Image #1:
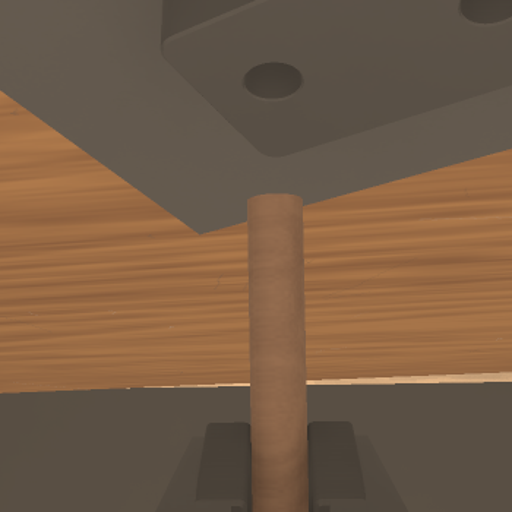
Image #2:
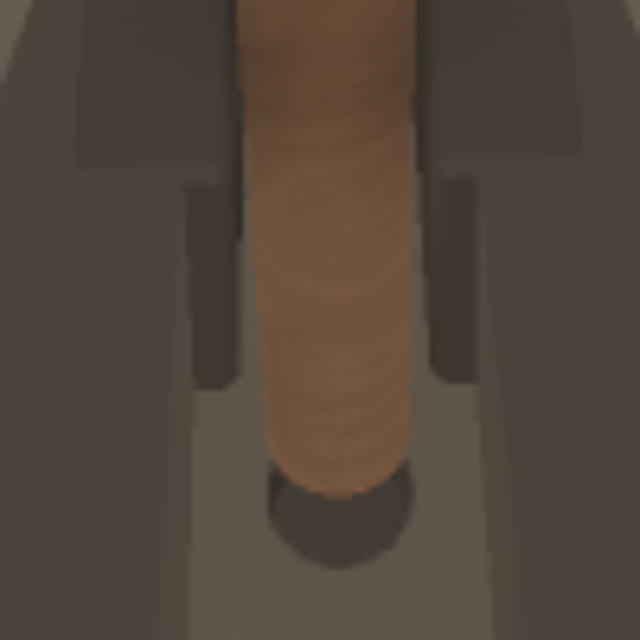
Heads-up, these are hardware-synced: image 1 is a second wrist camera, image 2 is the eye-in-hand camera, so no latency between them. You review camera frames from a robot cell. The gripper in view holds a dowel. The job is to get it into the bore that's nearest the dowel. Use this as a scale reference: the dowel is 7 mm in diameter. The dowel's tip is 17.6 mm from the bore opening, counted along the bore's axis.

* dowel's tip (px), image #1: (274, 200)
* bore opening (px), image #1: (273, 82)
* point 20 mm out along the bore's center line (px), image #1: (275, 217)
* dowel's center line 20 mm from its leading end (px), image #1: (277, 359)
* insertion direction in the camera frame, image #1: [0.00, -0.95, 0.32]
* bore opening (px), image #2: (339, 492)
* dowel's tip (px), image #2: (338, 429)
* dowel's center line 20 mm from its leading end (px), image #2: (332, 224)
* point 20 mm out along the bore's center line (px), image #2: (337, 421)
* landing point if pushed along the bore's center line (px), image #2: (339, 491)
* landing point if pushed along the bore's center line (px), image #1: (273, 82)
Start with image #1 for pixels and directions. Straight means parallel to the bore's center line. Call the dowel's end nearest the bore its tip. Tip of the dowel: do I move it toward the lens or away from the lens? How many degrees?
Away from the lens, 15°
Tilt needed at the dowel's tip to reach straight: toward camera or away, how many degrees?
Away, 15°
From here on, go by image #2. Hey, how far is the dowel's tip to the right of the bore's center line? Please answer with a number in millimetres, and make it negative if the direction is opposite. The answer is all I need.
0.0
